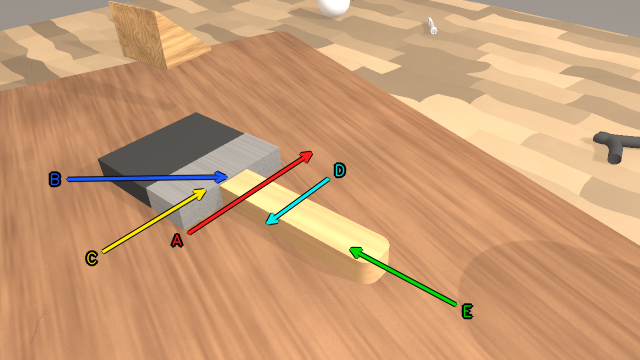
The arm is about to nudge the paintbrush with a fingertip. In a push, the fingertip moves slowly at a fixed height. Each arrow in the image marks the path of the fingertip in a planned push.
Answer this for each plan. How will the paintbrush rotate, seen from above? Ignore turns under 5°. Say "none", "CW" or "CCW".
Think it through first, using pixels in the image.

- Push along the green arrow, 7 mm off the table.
Center of mass: (221, 179)
Path: (454, 304) to (351, 249)
Looking along the push, its line passes 1 mm left of the center of mass.
That leaves almost no lever to turn it.
Answer: none
